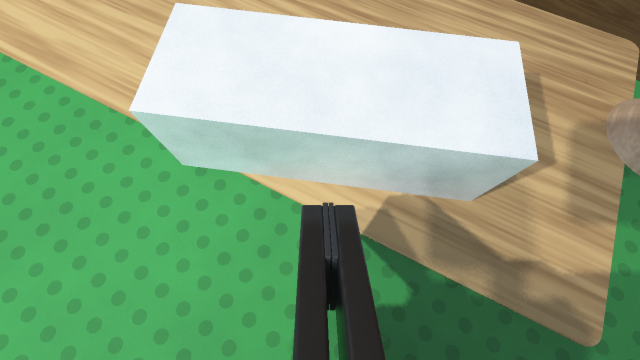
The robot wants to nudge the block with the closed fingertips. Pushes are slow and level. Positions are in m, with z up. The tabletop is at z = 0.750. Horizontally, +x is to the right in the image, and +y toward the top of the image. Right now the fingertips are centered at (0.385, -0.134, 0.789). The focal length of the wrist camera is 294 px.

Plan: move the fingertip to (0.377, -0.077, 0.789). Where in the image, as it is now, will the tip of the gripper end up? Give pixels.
(308, 98)

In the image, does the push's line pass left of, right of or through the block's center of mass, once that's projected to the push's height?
Left of it

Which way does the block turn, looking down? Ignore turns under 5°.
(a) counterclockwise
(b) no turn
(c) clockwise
c
